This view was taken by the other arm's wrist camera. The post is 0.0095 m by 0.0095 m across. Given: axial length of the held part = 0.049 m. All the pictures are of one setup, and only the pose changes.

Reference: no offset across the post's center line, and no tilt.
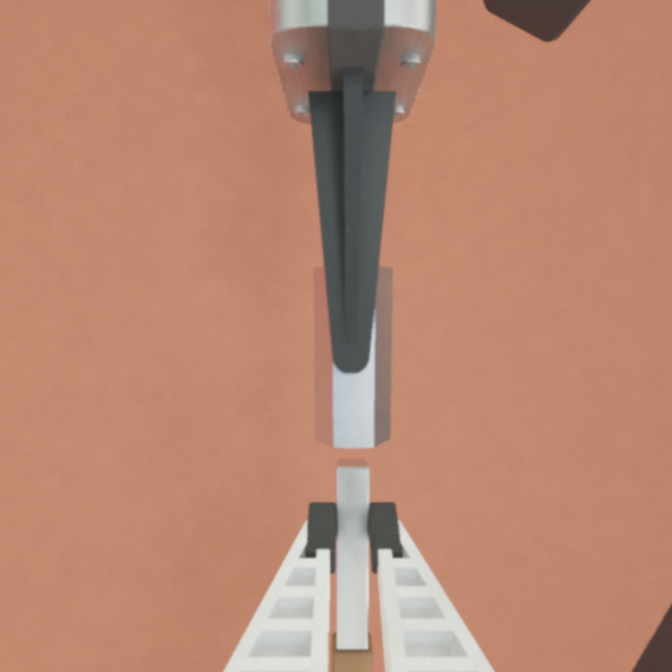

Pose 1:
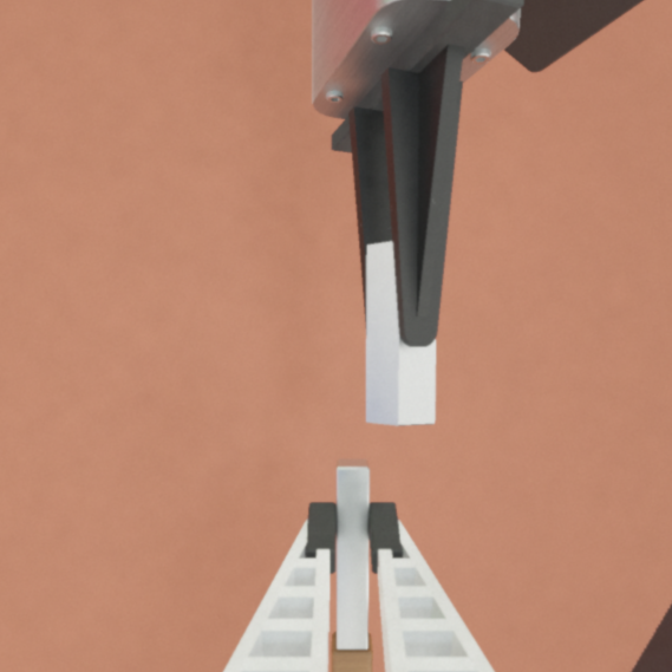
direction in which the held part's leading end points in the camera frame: [0.00, 1.00, 0.07]

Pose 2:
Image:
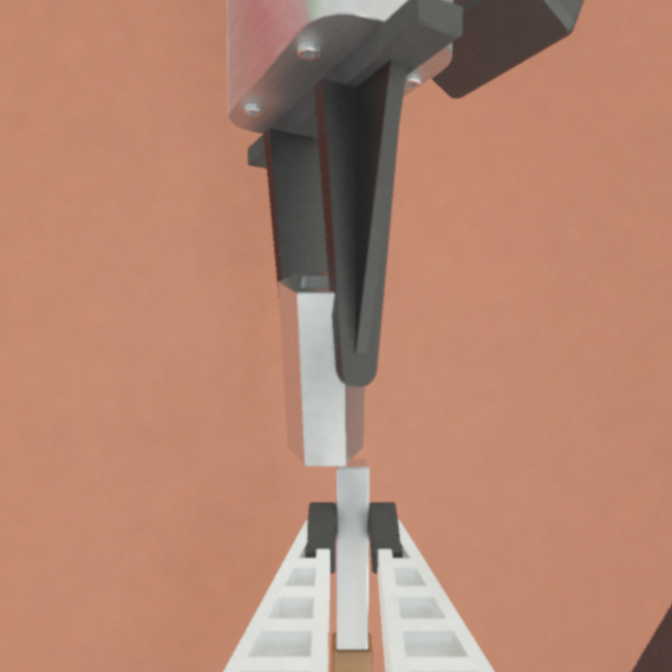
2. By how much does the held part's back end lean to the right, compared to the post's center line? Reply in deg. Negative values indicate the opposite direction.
-1
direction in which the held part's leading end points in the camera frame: [0.01, 0.89, 0.46]

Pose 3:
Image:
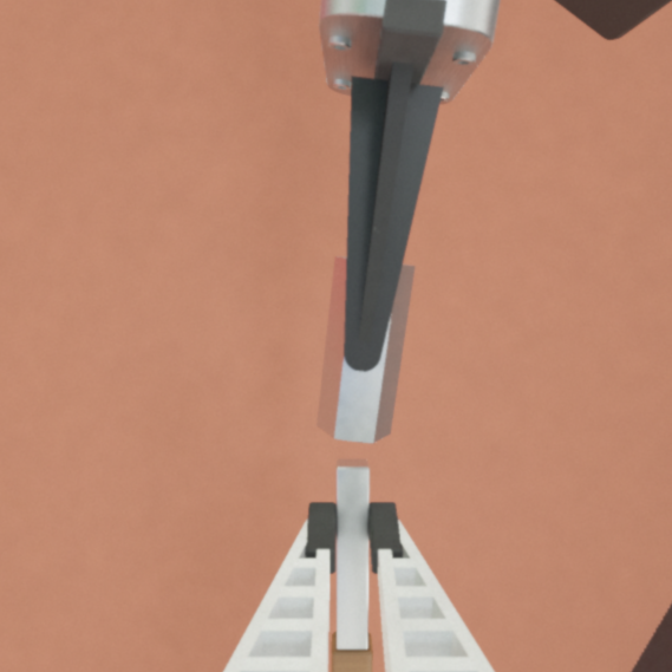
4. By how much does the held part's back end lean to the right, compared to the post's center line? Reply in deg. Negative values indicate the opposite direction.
+7
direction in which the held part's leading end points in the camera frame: [-0.11, 0.96, 0.26]

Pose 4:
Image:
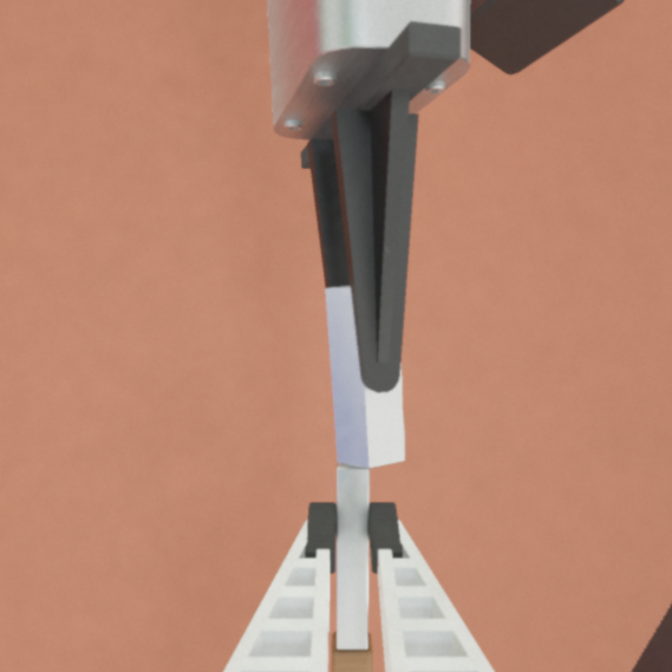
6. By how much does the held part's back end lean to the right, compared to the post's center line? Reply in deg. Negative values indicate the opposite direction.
-4
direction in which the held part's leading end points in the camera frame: [0.07, 0.98, 0.21]

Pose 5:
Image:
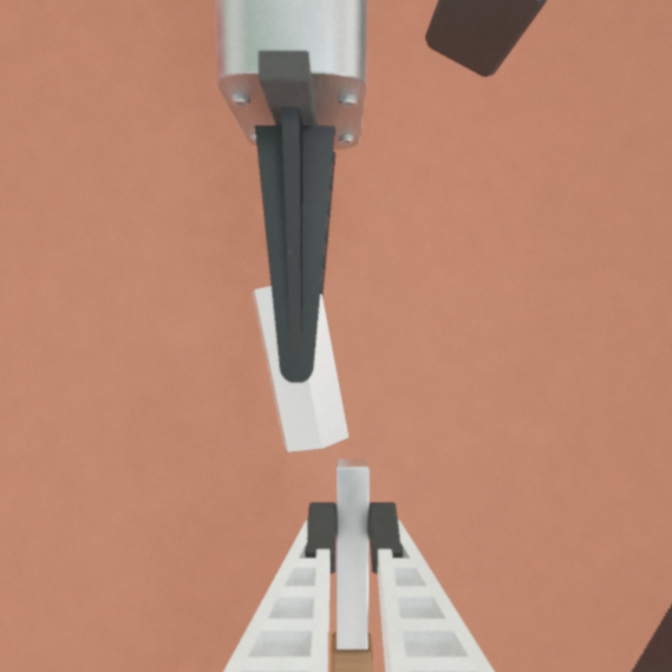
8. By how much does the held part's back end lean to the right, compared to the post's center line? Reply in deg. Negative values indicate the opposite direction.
-11
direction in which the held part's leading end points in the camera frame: [0.18, 0.97, 0.14]

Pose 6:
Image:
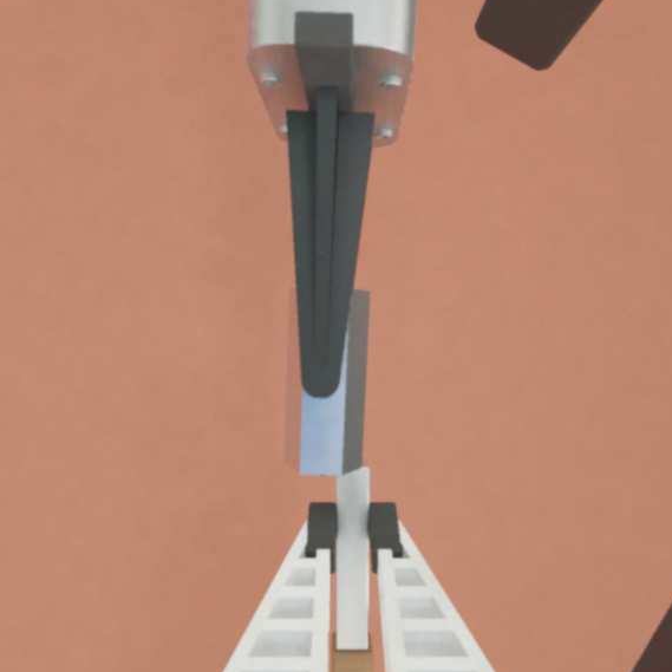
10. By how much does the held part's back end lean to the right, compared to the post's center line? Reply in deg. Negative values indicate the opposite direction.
+2
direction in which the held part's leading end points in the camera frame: [-0.04, 0.99, 0.12]

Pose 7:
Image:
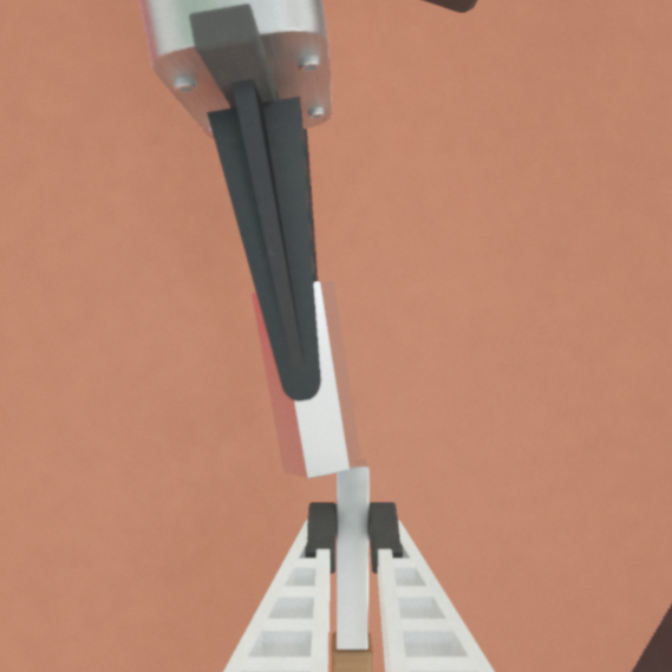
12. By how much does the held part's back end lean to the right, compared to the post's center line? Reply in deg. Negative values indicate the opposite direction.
-9
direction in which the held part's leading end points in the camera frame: [0.15, 0.97, 0.17]
